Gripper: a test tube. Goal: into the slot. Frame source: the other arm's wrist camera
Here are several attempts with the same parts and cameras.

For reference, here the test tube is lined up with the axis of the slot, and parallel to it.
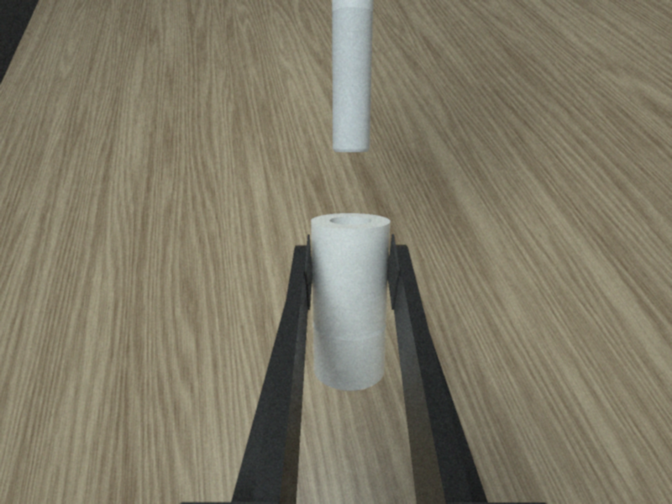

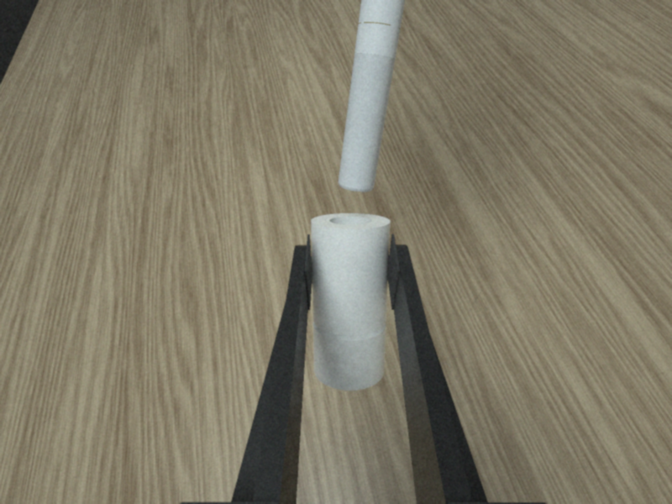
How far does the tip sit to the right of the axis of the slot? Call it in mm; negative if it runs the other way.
1.6
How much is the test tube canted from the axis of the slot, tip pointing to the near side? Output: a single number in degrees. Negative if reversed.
-6
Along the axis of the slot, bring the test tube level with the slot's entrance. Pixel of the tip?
[355, 220]
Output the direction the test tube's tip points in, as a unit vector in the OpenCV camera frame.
[-0.13, 0.92, 0.38]

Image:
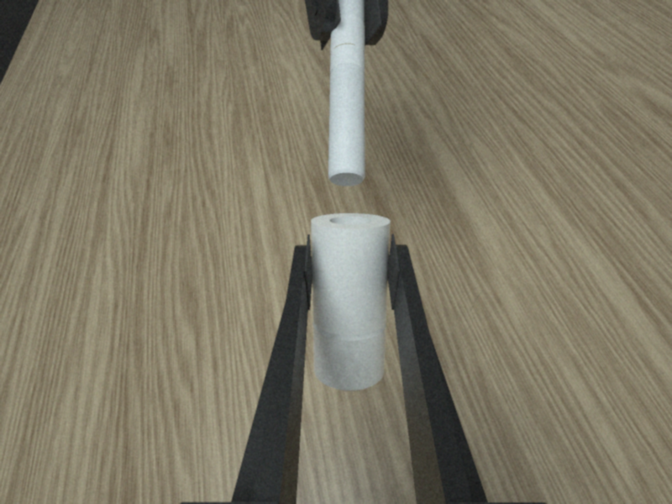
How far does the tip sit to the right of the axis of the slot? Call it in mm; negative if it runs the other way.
-1.4
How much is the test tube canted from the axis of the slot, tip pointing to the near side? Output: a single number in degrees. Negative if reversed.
29
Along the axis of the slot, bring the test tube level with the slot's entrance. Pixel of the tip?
[346, 221]
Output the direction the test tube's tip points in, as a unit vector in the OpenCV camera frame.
[-0.01, 0.97, -0.23]

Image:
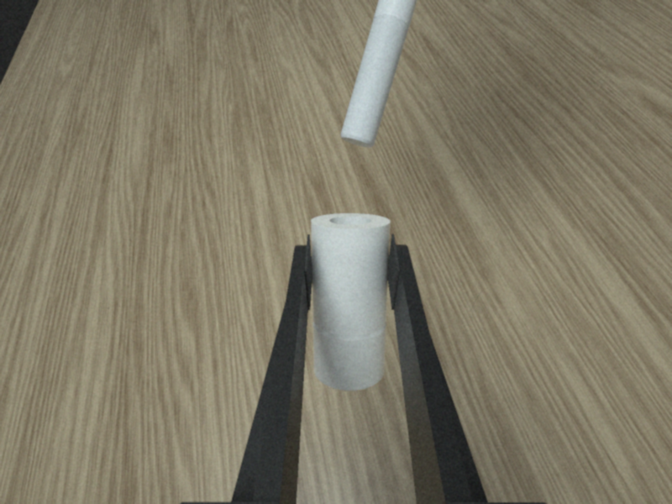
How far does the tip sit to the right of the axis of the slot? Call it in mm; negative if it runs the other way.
1.8
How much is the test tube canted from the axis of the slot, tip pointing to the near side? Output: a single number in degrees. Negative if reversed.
9
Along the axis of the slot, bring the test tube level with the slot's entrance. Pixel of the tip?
[355, 215]
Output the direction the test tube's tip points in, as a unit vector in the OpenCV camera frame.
[-0.28, 0.95, 0.13]

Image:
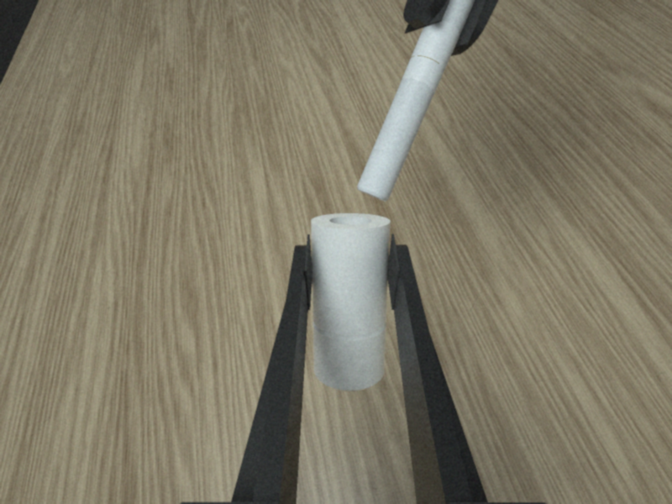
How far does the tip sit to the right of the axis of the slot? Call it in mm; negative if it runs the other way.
7.3
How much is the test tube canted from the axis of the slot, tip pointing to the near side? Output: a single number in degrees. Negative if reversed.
10
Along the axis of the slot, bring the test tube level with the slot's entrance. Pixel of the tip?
[371, 216]
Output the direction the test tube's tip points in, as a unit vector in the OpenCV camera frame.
[-0.39, 0.91, 0.12]

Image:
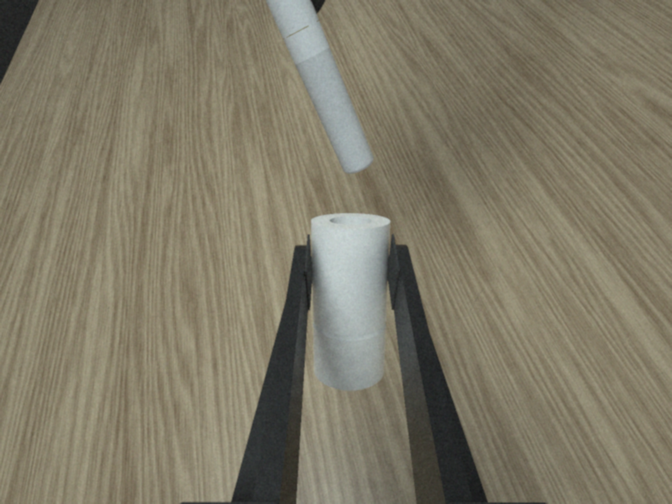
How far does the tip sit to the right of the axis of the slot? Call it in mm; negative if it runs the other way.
2.8
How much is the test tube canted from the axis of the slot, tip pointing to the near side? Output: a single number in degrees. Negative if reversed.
-18
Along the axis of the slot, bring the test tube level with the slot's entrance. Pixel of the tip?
[358, 212]
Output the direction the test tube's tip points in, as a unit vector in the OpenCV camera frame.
[0.41, 0.77, 0.49]

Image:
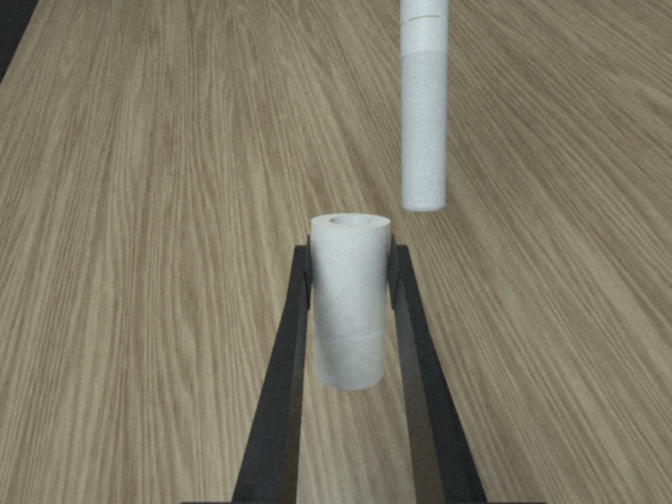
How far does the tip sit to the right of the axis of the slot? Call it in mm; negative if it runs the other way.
22.4
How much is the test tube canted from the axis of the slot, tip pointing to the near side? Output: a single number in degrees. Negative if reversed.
5
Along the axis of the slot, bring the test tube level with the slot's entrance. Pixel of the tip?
[421, 235]
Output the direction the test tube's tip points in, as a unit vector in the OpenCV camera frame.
[0.04, 0.98, 0.19]

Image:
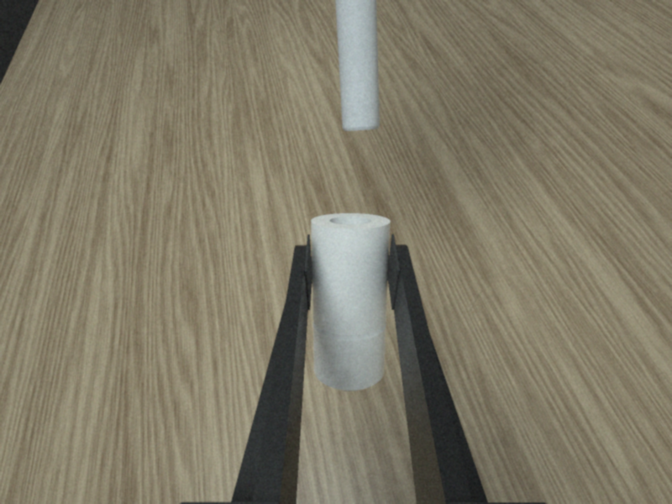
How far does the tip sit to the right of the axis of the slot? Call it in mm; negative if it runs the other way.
3.2
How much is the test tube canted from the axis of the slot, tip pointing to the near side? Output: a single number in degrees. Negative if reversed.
-3
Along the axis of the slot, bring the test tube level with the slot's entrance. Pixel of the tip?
[359, 219]
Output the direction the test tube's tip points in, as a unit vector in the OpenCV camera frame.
[0.06, 0.95, 0.32]
